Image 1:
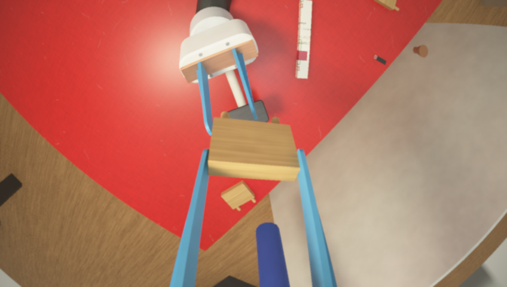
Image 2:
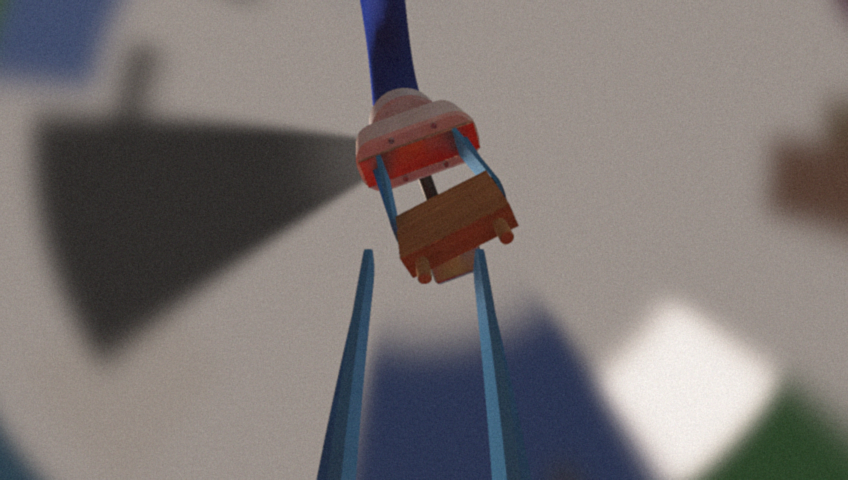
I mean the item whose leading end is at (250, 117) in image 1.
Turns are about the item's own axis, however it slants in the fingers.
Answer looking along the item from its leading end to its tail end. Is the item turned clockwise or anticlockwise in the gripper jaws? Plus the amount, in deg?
Anticlockwise, 10 deg
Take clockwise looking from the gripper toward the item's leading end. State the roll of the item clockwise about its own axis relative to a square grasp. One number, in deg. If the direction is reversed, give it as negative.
10
